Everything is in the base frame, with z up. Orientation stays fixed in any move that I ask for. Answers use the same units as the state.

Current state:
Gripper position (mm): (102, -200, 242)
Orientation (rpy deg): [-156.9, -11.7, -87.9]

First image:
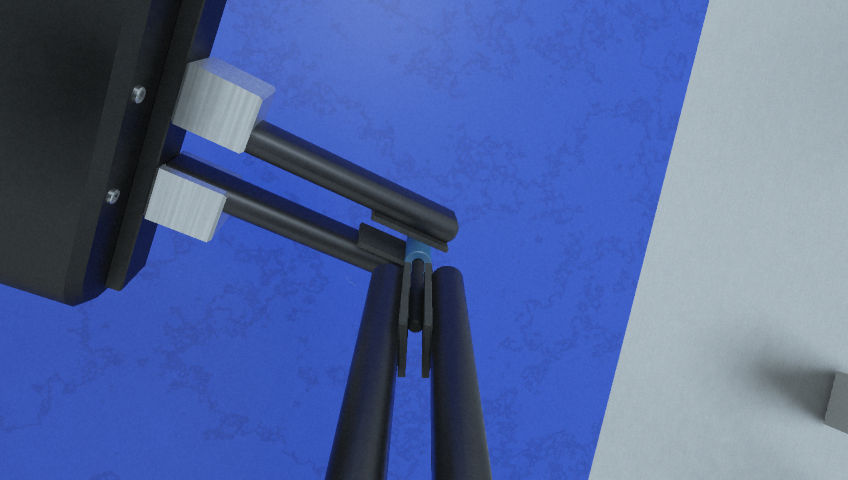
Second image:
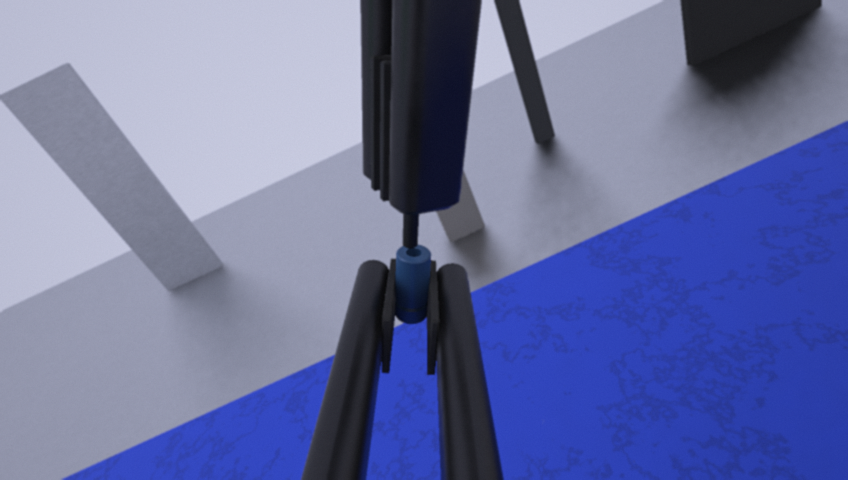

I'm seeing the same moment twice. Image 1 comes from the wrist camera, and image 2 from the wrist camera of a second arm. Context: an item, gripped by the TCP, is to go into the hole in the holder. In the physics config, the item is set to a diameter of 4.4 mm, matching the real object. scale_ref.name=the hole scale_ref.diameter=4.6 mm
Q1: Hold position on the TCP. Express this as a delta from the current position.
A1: (0, 0, 0)
